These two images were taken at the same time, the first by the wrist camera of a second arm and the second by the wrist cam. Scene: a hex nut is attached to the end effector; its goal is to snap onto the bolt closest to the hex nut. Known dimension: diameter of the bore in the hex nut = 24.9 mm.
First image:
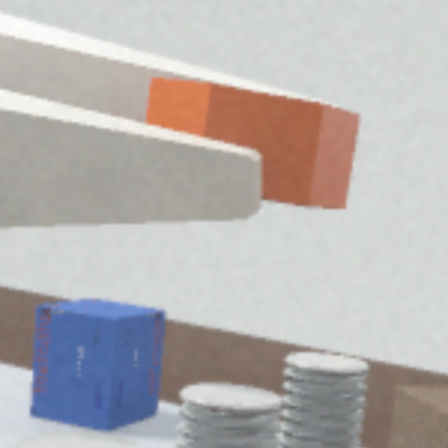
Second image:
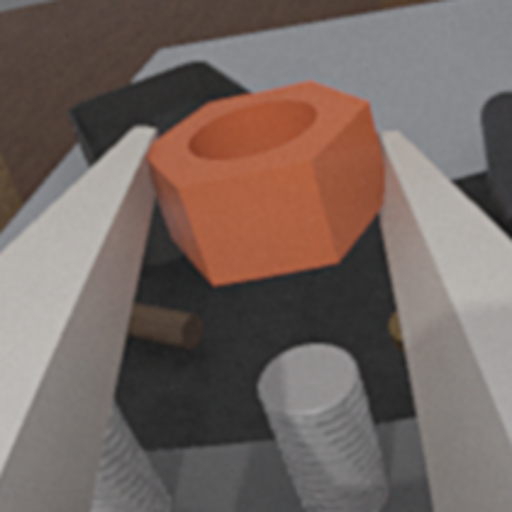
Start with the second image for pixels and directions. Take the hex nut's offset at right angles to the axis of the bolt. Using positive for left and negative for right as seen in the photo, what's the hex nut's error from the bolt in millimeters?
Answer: -4 mm
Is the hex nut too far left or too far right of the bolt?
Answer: right
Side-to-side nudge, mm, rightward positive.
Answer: -4 mm
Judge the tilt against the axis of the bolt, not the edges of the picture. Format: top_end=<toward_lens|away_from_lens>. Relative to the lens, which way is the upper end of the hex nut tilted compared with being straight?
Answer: top_end=away_from_lens
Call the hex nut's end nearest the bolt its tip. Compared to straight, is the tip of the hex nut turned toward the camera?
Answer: Yes
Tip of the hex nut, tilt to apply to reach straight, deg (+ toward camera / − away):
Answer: -3°
